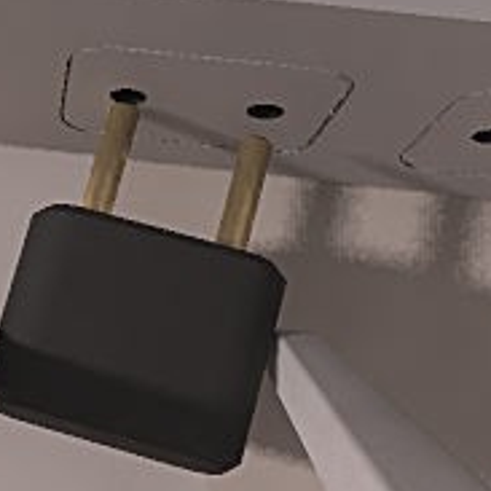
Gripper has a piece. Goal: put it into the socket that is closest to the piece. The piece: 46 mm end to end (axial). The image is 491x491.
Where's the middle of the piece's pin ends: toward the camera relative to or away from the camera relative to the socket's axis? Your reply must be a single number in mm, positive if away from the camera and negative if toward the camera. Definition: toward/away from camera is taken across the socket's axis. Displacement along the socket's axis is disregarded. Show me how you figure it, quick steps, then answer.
Tip at [191, 123], socket at [196, 104]
Gap along the axis ≈ 2.0 mm
Pushed straight in, it lands at [192, 110]
Its miss has a component of 6.8 px away from the camera
Scale that way ≈ 2.91 px/mm
Offset = 6.8 / 2.91 = 2.3 mm
=> 2.3
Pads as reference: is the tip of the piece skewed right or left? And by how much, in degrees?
Right, 14 deg
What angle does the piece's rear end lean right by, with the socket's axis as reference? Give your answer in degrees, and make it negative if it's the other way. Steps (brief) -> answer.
Tip at [191, 123]
30 mm back along its center line: [136, 323]
If it were straight, that would be at [172, 331]
The difference has a component of 36.2 px left
At about 7.5 px/mm, that's 36.2 / 7.5 = 4.8 mm
Its rear end leans asin(4.8 / 30) = 9° that way, so its tip points right
=> -9
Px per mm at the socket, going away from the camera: 3.0
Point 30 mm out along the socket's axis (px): [176, 313]
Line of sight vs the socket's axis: 66 deg
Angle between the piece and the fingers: 61 deg
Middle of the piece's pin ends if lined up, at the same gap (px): [195, 117]
